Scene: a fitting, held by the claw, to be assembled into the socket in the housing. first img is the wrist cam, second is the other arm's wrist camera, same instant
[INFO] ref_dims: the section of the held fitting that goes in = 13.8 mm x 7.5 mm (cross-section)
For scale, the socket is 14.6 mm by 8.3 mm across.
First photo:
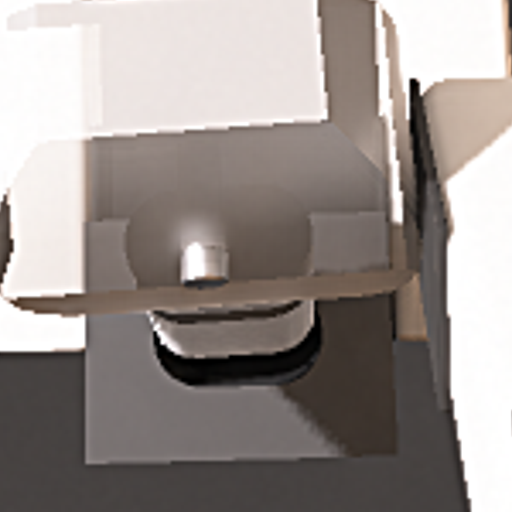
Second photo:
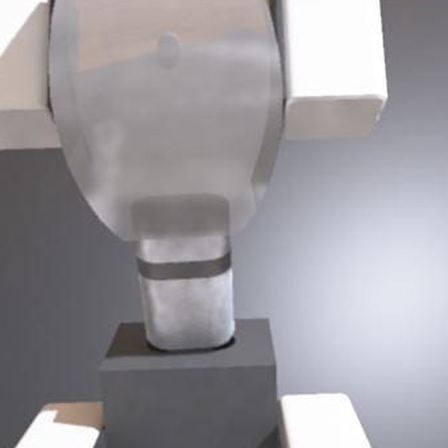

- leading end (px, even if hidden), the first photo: (234, 312)
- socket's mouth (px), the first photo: (237, 336)
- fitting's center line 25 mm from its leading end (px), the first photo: (215, 226)
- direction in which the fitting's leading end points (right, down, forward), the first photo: [0.05, 0.47, 0.88]
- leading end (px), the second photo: (190, 334)
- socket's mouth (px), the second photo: (191, 342)
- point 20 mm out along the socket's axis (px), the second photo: (184, 220)
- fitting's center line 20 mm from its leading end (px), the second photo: (181, 220)
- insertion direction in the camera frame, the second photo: [0.03, 0.95, 0.32]
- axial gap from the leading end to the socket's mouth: 2.1 mm
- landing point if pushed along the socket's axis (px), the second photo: (191, 346)
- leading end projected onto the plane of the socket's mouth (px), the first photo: (235, 311)
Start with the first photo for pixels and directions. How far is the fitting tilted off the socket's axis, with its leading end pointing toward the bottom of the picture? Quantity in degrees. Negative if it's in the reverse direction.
14.7
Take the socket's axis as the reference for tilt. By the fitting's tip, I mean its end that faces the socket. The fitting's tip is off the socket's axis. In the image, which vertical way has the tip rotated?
Down
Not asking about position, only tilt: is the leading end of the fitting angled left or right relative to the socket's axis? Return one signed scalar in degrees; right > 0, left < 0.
0.3
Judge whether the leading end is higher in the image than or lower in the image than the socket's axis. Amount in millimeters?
2.0 mm higher
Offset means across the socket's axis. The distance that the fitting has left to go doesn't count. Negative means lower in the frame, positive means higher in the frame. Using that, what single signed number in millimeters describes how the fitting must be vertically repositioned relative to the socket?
-2.0 mm
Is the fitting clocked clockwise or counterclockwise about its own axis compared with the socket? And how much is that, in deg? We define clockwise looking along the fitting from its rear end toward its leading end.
2.4° counterclockwise
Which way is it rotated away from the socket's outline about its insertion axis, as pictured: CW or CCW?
CCW
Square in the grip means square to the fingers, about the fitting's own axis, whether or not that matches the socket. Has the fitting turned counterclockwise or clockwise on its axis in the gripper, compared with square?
counterclockwise
